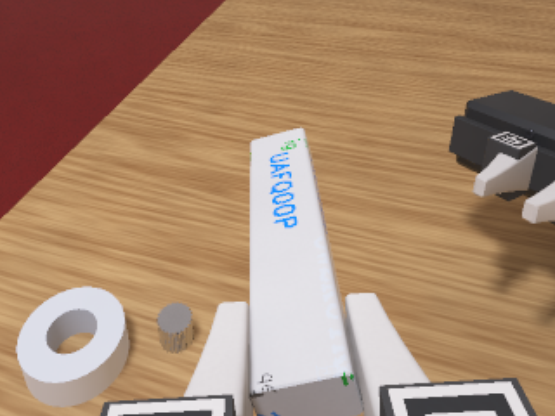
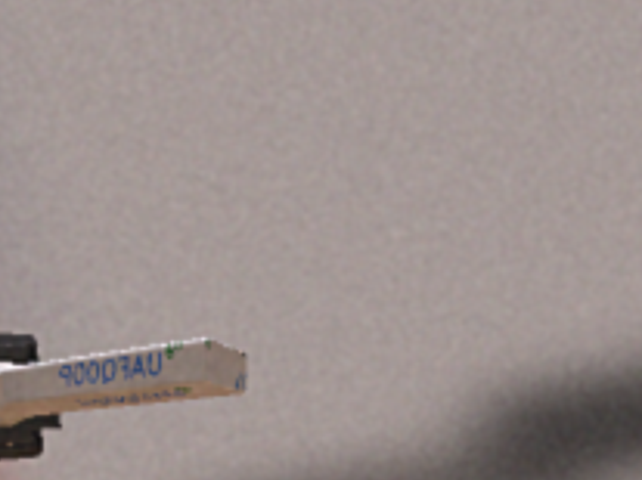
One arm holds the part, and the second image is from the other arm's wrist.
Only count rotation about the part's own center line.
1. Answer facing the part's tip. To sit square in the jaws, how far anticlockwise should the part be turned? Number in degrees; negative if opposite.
10.9
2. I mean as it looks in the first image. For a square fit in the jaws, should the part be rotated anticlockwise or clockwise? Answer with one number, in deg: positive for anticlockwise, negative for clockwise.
-10.9
